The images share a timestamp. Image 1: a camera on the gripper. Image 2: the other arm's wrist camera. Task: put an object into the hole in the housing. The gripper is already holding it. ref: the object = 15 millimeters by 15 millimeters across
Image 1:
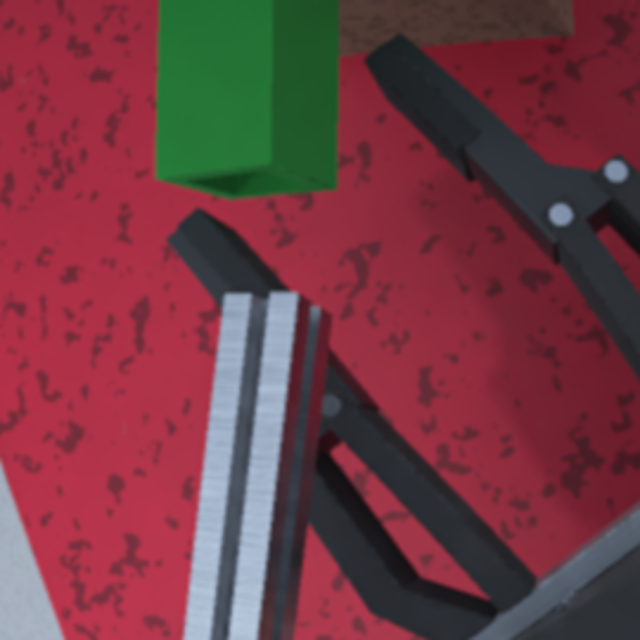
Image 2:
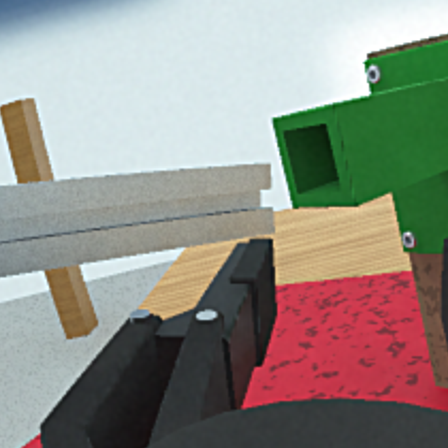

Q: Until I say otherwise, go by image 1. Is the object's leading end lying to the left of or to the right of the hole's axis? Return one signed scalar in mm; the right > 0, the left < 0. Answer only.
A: +6.2
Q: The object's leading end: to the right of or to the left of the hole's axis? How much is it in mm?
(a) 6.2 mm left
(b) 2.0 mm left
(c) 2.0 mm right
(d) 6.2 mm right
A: d
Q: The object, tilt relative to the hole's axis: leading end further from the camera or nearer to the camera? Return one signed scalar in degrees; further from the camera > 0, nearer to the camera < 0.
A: +9.3
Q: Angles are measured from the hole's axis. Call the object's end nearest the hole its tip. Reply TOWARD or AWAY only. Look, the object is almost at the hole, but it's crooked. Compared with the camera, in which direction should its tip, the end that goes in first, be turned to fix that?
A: TOWARD
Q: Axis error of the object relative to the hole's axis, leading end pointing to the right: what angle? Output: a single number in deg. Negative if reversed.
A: +5.8
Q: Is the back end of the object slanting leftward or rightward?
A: It slants leftward.
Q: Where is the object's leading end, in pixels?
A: (279, 304)
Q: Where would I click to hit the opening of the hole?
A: (248, 184)
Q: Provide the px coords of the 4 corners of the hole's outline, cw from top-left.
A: (184, 181), (263, 171), (310, 188), (234, 195)
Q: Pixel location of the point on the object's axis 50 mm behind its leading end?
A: (248, 566)
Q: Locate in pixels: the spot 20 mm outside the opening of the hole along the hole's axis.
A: (246, 286)
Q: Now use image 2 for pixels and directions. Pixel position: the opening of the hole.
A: (311, 160)
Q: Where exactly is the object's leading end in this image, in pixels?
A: (252, 197)
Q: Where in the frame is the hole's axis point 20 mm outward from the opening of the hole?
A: (247, 181)
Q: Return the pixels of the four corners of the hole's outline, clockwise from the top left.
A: (282, 131), (326, 123), (341, 191), (297, 194)
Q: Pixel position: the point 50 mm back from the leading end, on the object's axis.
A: (31, 224)
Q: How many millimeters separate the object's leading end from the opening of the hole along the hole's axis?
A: 23.4 mm
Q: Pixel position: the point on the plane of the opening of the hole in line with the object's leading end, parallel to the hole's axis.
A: (328, 171)
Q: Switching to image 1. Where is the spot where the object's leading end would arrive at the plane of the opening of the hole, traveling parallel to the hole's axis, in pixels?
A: (281, 184)
